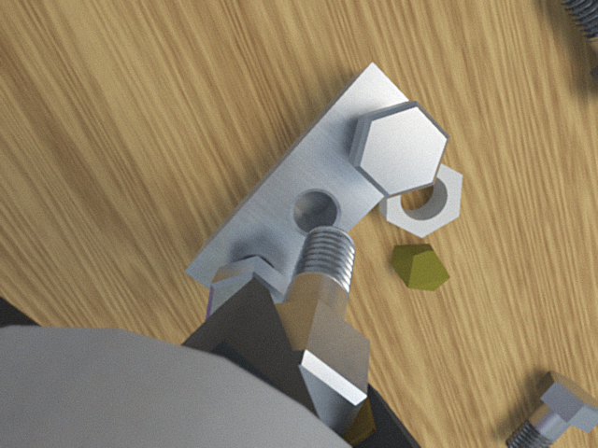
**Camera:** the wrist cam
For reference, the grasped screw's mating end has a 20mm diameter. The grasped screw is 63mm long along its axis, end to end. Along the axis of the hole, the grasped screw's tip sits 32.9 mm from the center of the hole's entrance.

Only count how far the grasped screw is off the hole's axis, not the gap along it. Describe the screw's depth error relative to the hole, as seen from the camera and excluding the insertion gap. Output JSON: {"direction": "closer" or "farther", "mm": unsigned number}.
{"direction": "farther", "mm": 3}
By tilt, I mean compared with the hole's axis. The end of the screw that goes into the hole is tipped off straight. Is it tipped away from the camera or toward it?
toward
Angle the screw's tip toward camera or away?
away
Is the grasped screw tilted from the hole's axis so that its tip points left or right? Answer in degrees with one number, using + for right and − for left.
15
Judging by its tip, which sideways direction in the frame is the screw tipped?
Right
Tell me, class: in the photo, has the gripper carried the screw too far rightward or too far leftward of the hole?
It has carried it too far rightward.
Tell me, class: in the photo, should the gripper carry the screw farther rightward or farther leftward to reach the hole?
It should carry it farther leftward.
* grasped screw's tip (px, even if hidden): x=329, y=246
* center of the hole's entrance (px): x=315, y=214
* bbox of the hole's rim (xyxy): [292, 192, 337, 235]
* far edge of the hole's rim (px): x=318, y=234
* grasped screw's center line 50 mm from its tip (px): x=301, y=357
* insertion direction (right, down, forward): [-0.03, -0.31, 0.95]
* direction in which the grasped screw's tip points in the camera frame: [0.19, -0.51, 0.84]
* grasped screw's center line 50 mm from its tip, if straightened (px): x=346, y=324
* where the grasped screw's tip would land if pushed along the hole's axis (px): x=324, y=219
